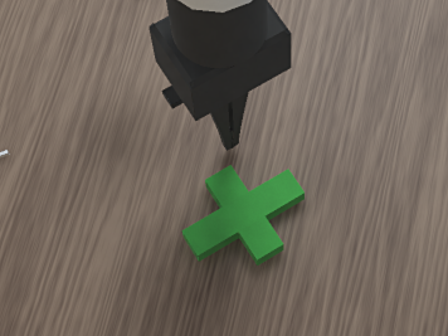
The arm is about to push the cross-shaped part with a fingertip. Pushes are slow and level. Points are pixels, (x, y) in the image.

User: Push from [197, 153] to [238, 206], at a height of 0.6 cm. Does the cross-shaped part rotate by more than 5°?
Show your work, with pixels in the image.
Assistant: In the image, it goes mostly down.
The center of mass is at [244, 214].
The push's line passes through the center of mass.
Pushing down, through the center of mass, slides it with almost no turn.
Answer: No.
